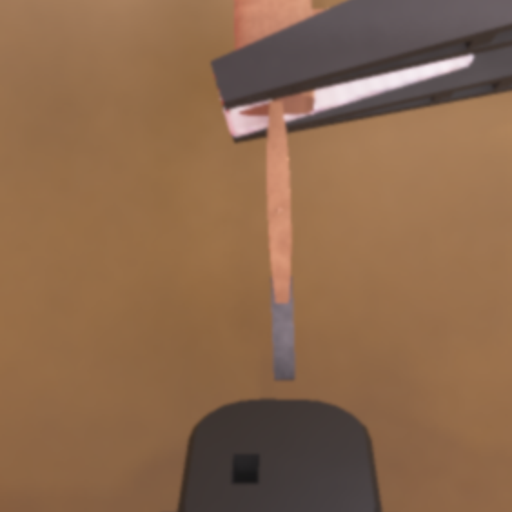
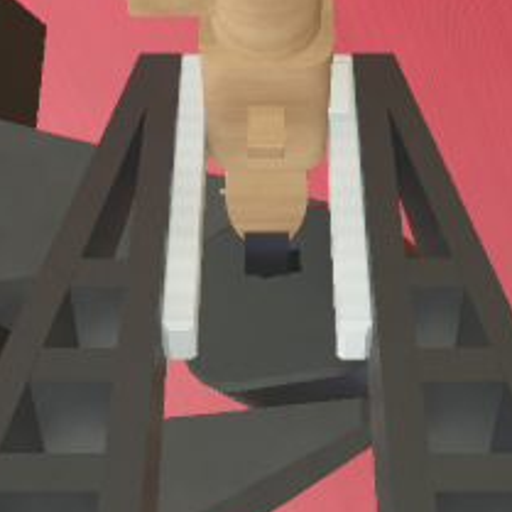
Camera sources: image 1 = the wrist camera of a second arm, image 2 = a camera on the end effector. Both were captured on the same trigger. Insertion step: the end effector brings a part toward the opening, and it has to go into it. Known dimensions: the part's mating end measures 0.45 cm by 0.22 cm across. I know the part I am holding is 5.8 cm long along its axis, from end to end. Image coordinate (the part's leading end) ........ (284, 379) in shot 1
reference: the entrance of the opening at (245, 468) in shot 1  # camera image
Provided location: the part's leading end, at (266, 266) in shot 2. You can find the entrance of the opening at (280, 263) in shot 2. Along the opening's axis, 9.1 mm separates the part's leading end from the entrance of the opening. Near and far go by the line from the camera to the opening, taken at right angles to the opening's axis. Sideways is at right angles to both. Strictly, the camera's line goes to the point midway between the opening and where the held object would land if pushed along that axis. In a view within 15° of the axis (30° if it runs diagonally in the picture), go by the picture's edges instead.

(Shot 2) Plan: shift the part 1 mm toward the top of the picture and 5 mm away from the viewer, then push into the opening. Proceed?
Not yet. Tilt the part's rear end 19° toward the bottom of the picture and 20° away from the viewer, pivoting on its tip. Then make that move, and push it straight in.

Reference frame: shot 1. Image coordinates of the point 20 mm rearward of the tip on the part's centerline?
(278, 192)

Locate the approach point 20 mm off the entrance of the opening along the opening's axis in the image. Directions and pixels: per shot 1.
(243, 298)

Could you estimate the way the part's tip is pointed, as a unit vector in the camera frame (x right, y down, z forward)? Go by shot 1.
[0.03, 0.99, -0.15]

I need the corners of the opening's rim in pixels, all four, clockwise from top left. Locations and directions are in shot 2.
(260, 256), (300, 248), (300, 271), (260, 279)

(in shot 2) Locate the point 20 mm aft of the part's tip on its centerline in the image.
(266, 179)

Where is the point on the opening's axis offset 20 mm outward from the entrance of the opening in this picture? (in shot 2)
(193, 199)

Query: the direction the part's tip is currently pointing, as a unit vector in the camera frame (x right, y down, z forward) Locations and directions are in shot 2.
[0.00, 0.53, 0.85]

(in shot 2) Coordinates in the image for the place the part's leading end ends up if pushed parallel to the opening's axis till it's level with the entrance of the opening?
(303, 293)

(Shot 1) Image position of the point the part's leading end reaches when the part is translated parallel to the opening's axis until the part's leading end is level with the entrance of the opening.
(284, 452)
